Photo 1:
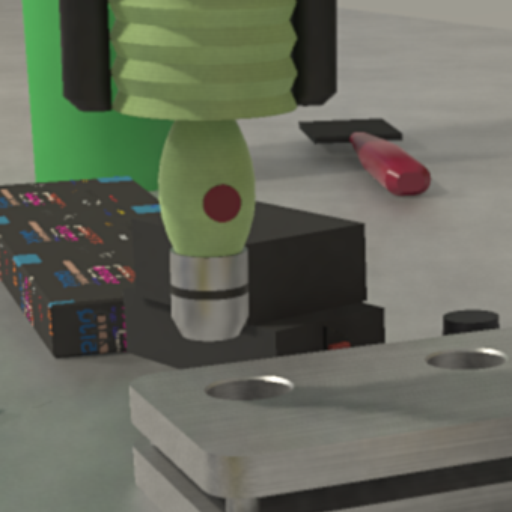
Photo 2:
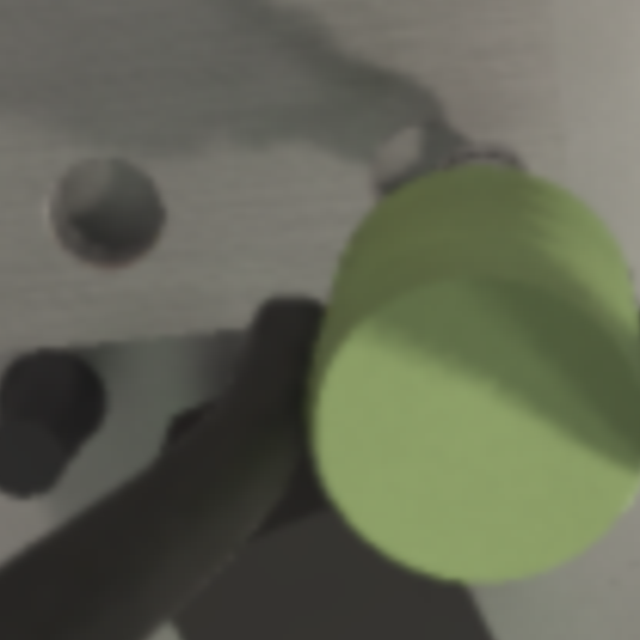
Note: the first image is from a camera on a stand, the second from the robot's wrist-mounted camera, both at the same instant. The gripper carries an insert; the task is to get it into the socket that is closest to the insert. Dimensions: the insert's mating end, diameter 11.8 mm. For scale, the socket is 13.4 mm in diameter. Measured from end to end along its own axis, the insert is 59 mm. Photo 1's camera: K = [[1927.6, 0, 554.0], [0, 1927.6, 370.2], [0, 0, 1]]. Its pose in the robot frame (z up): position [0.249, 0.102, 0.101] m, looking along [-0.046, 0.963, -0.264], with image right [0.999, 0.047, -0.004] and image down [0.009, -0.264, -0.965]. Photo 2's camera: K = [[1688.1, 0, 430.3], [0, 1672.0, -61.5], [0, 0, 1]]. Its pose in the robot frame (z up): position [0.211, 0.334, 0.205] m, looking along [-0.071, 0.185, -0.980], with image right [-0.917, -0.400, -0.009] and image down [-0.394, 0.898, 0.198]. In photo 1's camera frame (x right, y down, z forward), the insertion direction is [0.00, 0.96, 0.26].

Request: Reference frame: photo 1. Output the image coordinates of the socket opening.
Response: (249, 388)

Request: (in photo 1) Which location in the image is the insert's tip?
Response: (210, 333)

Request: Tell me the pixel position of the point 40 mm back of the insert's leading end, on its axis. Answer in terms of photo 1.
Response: (204, 76)

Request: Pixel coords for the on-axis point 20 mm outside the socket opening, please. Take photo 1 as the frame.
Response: (243, 265)

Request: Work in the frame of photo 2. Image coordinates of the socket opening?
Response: (427, 180)

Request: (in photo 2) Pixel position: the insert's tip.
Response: (483, 183)

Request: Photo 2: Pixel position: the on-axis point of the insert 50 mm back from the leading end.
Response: (481, 380)

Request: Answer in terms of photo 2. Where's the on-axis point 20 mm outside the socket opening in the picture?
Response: (425, 244)

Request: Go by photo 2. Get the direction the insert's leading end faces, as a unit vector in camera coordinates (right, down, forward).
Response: [0.03, -0.18, 0.98]

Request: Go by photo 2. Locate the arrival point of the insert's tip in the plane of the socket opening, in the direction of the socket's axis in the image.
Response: (481, 153)

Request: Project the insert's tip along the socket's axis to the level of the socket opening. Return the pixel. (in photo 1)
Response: (214, 397)

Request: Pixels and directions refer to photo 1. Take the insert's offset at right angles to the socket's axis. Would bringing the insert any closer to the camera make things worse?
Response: Yes

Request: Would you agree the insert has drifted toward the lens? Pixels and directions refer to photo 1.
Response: Yes

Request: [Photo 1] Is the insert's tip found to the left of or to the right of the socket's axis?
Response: left

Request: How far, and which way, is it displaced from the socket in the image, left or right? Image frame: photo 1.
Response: 6 mm left

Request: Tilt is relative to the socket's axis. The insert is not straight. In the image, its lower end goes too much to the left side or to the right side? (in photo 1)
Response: left

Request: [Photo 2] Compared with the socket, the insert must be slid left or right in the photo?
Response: Left

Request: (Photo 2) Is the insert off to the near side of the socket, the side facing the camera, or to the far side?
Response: near
